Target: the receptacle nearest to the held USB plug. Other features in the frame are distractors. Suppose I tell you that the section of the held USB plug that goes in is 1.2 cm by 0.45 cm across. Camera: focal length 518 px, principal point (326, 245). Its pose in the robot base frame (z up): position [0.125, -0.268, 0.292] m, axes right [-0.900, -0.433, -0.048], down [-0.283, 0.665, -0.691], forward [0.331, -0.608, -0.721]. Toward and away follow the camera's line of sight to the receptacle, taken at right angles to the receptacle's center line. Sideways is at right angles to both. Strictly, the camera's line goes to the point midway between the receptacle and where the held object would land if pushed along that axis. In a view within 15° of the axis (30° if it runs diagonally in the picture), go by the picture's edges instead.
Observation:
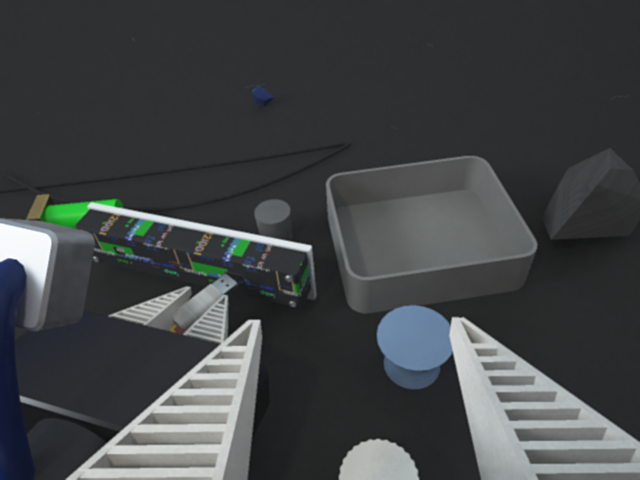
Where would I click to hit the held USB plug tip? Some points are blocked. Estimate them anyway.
(232, 280)

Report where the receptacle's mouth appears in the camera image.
(234, 276)

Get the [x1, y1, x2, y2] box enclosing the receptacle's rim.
[225, 272, 244, 281]

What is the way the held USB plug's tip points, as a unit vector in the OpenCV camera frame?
[0.69, -0.57, 0.45]

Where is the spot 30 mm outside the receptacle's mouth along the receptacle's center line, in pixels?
(214, 312)

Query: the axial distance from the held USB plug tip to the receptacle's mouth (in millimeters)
4.5 mm

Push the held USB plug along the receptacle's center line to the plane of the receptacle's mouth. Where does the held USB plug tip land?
(235, 275)

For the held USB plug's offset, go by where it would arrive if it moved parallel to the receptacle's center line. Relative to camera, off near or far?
Near

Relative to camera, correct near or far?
Far

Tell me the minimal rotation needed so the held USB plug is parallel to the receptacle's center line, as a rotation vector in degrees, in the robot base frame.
[2, 0, 26]

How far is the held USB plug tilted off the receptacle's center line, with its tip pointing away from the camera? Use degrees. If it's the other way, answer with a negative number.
-15

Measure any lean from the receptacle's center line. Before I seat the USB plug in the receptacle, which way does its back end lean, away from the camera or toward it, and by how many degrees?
Away from the camera, by 15 degrees.

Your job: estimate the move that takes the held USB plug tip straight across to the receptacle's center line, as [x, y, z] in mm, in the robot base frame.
[0.6, 0.1, -1.9]

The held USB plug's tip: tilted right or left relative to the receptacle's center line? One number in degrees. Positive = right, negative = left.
+22

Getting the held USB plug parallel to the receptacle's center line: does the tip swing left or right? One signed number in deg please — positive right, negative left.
-22

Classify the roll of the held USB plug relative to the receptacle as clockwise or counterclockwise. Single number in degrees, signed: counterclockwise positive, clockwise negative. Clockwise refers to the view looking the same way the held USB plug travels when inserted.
-1
